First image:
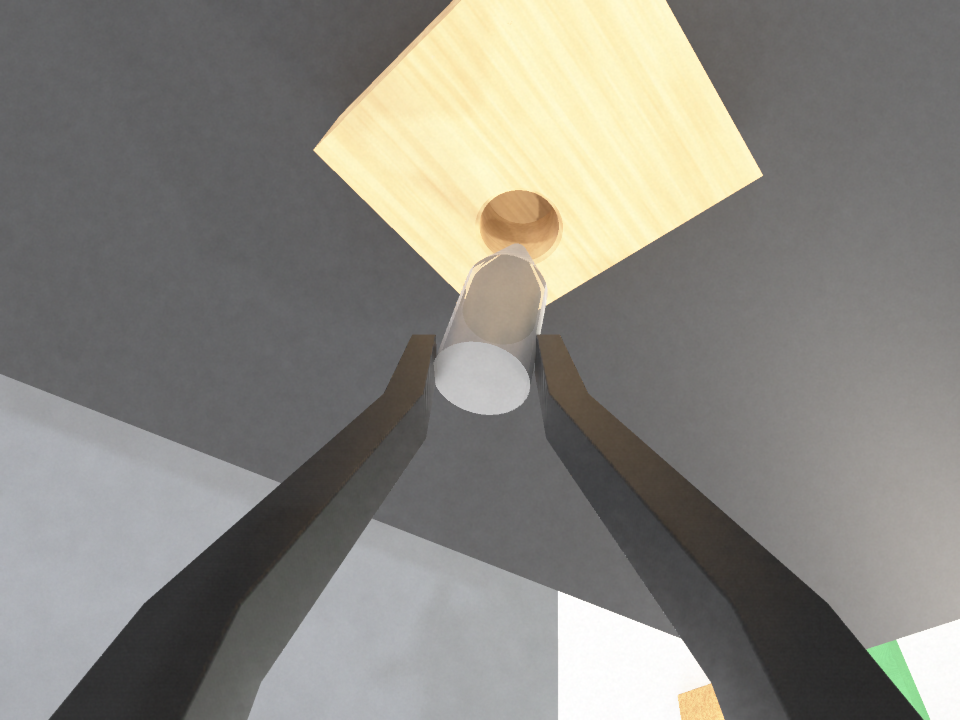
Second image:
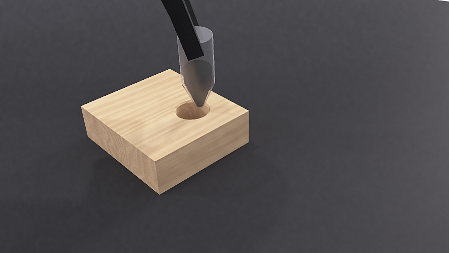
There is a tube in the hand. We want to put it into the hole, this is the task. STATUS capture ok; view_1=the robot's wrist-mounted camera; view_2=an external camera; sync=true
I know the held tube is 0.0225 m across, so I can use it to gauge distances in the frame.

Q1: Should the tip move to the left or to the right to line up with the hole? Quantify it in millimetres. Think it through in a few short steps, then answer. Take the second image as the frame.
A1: Tip at (200, 105), hole at (192, 109)
Gap along the axis ≈ 2.8 mm
Pushed straight in, it lands at (200, 109)
Its miss has a component of 8.3 px to the right
Scale that way ≈ 1.43 px/mm
Offset = 8.3 / 1.43 = 5.8 mm
Final answer: 5.8 mm left
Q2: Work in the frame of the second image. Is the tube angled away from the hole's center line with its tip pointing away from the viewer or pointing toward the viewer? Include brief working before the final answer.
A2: Tip at (200, 105)
30 mm back along its center line: (197, 69)
If it were straight, that would be at (197, 67)
The difference has a component of 2.1 px toward the viewer
At about 0.7 px/mm, that's 2.1 / 0.7 = 3.0 mm
Its tail end leans asin(3.0 / 30) = 6° that way, so its tip points away from the viewer
Final answer: away
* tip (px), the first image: (517, 251)
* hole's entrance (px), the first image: (518, 229)
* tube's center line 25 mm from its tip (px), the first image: (503, 301)
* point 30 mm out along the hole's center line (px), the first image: (513, 288)
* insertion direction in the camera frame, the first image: [0.09, -0.67, 0.74]
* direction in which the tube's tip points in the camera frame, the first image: [0.19, -0.66, 0.73]
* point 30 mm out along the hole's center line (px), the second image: (189, 71)
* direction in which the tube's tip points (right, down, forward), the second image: [0.03, 0.77, 0.64]
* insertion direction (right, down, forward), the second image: [0.03, 0.83, 0.56]
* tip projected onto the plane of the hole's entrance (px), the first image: (517, 246)
